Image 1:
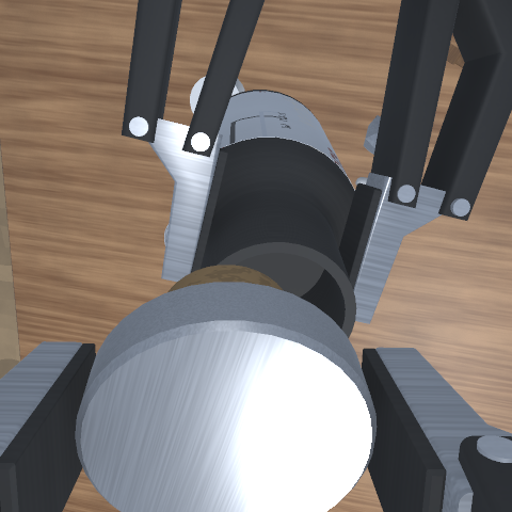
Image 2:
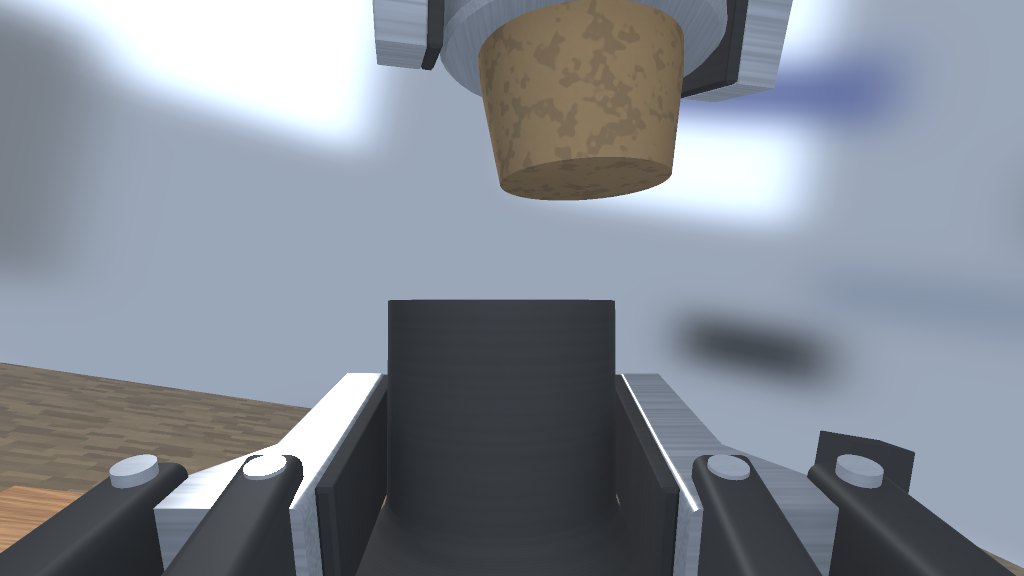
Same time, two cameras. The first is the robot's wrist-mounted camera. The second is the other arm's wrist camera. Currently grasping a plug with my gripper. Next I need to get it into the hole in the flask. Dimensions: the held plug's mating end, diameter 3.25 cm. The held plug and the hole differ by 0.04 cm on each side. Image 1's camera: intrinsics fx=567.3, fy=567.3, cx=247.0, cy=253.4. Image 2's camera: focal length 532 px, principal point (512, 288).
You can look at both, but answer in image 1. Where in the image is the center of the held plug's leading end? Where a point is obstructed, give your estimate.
(226, 324)

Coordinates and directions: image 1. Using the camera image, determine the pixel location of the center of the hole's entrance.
(275, 315)

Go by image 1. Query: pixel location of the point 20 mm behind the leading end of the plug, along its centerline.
(227, 392)

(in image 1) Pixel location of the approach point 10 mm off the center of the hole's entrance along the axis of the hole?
(278, 339)

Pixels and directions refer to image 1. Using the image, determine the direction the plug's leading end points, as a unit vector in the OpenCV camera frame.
[-0.04, -0.47, 0.88]

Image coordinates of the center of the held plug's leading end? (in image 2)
(584, 182)

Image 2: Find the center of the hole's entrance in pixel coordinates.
(502, 300)

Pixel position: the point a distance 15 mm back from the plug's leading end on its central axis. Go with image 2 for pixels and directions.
(580, 91)

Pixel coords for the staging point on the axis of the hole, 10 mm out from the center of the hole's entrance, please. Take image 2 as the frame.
(502, 243)

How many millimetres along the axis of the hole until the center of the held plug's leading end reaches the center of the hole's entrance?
19 mm

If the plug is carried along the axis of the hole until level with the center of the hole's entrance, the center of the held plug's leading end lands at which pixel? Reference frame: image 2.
(584, 300)

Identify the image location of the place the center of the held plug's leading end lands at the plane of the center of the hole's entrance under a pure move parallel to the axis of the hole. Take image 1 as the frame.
(227, 278)

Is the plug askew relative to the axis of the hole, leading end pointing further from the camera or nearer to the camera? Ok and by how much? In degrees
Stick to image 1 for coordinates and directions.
Nearer, 2°

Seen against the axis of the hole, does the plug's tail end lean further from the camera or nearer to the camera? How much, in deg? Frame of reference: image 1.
Further, 2°

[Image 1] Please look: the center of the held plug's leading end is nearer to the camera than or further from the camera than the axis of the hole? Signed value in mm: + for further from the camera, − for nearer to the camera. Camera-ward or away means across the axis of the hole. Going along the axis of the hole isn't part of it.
-11

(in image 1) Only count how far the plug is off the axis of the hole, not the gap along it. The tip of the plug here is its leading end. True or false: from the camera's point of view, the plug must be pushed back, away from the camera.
True

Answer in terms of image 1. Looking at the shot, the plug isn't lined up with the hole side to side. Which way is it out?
Left

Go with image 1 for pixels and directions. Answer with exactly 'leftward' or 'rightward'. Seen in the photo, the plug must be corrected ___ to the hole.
rightward

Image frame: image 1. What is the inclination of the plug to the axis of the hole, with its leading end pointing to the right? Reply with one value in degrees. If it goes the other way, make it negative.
-2

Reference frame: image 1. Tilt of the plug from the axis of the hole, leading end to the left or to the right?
Left

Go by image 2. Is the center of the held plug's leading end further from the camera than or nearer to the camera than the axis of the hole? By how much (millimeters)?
Nearer, 6 mm

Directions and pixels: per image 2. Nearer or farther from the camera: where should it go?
farther
